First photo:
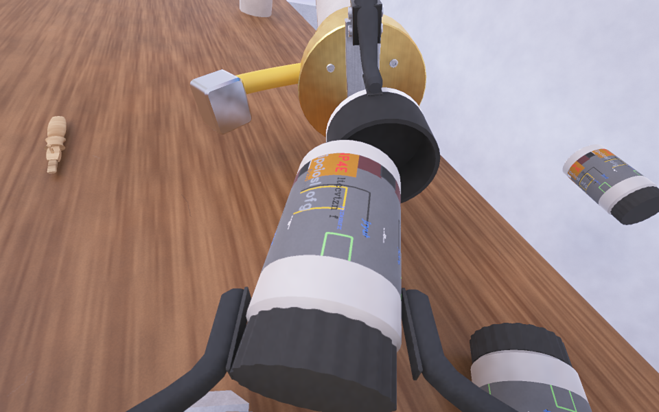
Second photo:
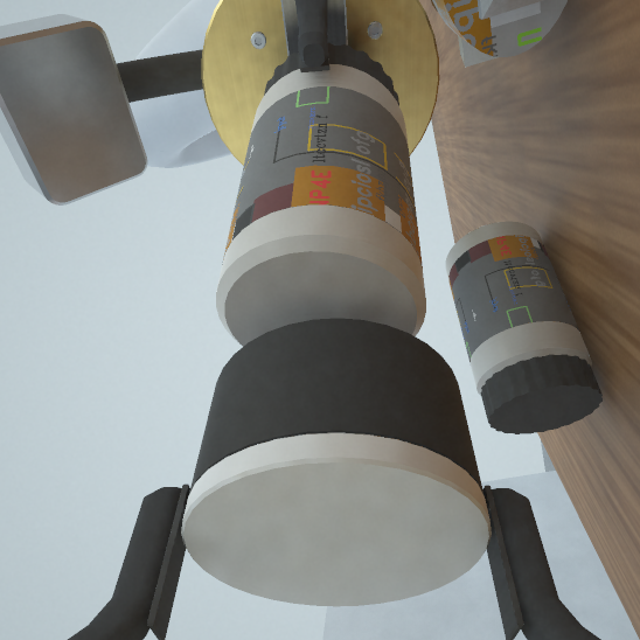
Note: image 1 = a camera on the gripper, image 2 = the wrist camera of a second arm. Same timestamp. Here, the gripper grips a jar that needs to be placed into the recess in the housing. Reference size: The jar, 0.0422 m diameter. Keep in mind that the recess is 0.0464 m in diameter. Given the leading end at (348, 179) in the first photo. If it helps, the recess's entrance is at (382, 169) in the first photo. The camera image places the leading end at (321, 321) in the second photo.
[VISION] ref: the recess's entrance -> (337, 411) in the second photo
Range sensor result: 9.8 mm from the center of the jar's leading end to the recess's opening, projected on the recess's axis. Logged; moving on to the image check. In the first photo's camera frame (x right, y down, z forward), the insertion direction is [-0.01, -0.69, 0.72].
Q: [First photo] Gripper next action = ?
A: Tilt the jar's back end 10° right, pivoting on its leading end. Shift the jar 15.2 mm right and 5.7 mm away from the camera. Then guide it straight in.
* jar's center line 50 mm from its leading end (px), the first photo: (329, 288)
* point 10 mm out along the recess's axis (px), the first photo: (386, 183)
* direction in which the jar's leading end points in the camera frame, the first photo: [0.17, -0.70, 0.69]
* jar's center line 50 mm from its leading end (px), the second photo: (328, 172)
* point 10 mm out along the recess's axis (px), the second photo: (337, 375)
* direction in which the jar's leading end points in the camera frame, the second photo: [-0.01, 0.79, -0.61]
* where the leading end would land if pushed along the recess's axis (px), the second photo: (319, 356)
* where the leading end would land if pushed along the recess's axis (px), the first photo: (347, 165)
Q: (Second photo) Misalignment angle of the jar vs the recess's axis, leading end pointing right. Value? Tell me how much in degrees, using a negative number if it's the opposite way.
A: 0
